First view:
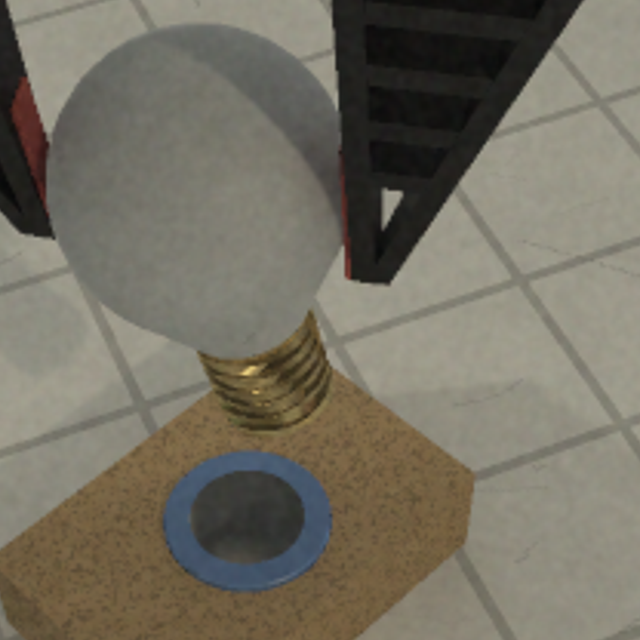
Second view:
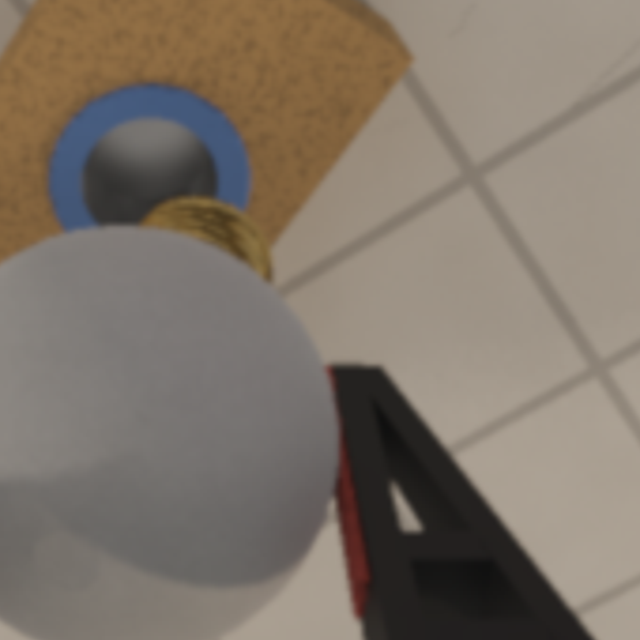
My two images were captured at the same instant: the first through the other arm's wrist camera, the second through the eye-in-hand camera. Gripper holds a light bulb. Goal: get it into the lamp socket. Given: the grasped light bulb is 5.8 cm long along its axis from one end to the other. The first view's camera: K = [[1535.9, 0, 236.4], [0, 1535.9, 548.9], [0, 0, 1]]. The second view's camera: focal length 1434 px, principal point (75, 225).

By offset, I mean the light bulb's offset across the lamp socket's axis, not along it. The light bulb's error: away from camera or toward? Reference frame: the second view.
Toward the camera.
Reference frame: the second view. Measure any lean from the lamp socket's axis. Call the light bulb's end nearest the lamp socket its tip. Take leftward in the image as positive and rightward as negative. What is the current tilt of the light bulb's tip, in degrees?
-13°
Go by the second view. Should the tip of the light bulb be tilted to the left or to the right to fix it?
The tip should be tilted to the left.
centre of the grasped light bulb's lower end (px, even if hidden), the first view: (278, 395)
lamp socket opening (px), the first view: (247, 516)
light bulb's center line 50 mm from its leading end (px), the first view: (173, 112)
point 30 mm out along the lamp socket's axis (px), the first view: (238, 393)
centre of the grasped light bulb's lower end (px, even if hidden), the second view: (201, 263)
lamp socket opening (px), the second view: (149, 183)
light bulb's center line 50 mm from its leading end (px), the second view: (91, 507)
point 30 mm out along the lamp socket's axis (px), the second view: (154, 280)
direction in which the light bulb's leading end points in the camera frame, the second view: [0.26, -0.38, 0.89]
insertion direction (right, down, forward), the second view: [0.03, -0.39, 0.92]
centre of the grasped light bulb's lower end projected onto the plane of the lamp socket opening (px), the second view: (190, 172)
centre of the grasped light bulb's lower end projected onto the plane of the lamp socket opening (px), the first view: (282, 513)
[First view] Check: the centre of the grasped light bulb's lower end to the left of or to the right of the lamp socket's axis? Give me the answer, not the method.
right
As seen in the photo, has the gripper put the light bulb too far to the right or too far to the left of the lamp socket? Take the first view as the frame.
It has put it too far to the right.
